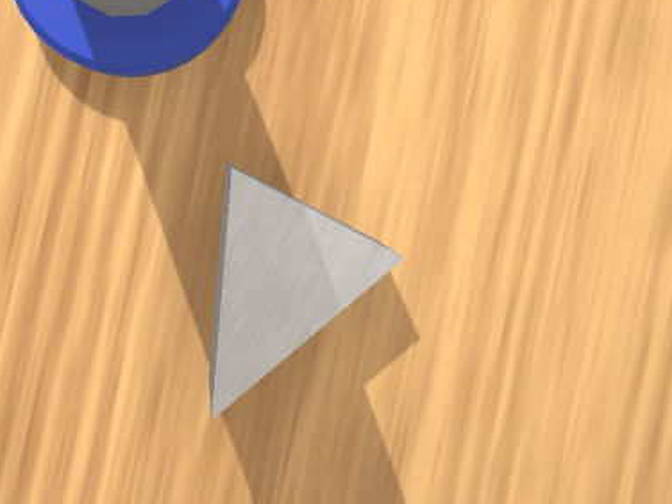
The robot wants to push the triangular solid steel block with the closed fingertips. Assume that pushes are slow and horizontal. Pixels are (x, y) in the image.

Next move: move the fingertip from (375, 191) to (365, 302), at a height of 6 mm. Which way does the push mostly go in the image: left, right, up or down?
down

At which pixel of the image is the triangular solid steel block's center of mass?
(276, 270)

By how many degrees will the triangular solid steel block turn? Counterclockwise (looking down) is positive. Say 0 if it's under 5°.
-47
